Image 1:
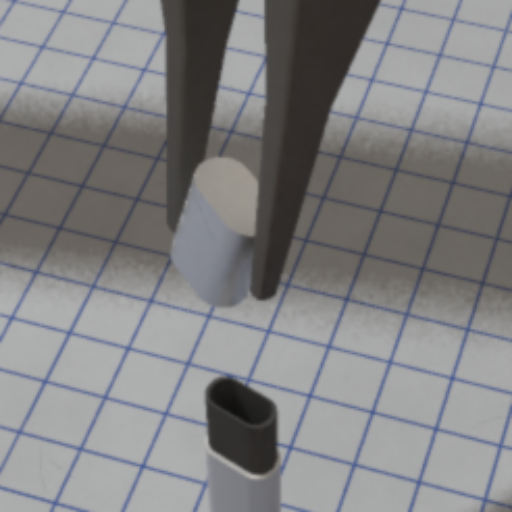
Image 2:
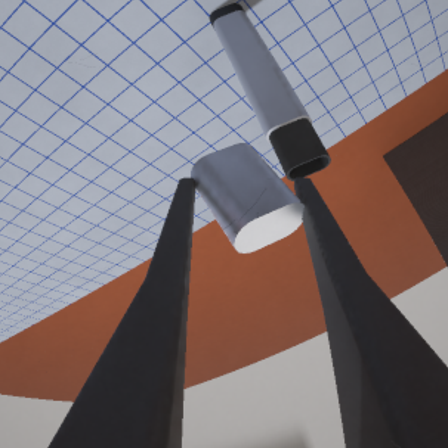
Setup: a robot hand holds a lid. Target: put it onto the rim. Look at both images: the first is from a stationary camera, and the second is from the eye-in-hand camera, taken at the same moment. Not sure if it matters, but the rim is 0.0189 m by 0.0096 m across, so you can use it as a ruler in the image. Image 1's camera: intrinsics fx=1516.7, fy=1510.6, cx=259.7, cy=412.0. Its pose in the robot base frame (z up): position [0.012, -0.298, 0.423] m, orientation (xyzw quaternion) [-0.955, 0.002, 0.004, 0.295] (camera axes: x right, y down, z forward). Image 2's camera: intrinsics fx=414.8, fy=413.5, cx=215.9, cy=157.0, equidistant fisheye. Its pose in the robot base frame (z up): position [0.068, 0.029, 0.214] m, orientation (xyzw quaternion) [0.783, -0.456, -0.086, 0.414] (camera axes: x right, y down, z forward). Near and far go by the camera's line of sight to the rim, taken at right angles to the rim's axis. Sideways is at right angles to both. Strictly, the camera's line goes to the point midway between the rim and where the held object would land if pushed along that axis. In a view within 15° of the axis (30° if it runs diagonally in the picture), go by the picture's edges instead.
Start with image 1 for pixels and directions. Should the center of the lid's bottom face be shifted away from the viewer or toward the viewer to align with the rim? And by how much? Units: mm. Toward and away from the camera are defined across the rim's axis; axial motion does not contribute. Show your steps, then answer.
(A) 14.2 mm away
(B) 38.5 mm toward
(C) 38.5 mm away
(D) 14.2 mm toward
Image 1: leading end at (209, 270), rim at (240, 401)
Image 2: leading end at (222, 165), rim at (308, 168)
Let g be the gap along the axis, d the offset away from image 1's camera, and s the offset to the right in image 1
s ≈ -6.2 mm
In image 1 it looks 33.5 mm out along the axis: 0.57 g + 0.82 d + 0.01 s = 33.5
In image 2 it looks -13.8 mm out along the axis: 0.83 g - 0.48 d - 0.28 s = -13.8
Solving: g = 3.5 mm, d = 38.5 mm
=> B

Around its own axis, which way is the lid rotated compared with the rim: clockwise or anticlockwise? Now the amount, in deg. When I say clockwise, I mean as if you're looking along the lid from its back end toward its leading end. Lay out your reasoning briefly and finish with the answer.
Across its leading end, its midline runs from (182, 236) to (236, 305)
Matched to the rim, that would run from (173, 242) to (246, 298)
So it's rolled about 17° clockwise
=> clockwise, 17°

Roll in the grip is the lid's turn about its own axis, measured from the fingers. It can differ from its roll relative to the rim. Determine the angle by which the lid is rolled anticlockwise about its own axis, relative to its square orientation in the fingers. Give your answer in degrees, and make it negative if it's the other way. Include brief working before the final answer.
Across its leading end, its midline runs from (182, 236) to (236, 305)
Square in the fingers, that would run from (185, 235) to (233, 306)
So it's rolled about 5° anticlockwise
=> 5

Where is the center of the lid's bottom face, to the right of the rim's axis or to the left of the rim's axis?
left

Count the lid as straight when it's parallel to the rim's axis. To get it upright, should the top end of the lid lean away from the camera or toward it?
away

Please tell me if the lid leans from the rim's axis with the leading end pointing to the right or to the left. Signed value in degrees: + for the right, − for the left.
-14
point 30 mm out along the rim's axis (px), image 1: (238, 325)
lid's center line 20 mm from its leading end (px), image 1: (226, 224)
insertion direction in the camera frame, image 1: [0.01, 0.56, 0.83]
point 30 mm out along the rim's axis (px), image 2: (340, 231)
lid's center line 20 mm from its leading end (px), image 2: (252, 203)
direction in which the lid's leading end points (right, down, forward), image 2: [-0.43, -0.57, 0.70]
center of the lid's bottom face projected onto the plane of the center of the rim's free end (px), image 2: (220, 157)
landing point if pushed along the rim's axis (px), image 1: (210, 279)

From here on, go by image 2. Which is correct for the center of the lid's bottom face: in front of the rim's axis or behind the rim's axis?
in front

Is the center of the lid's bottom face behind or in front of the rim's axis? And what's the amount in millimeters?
in front, 27.3 mm
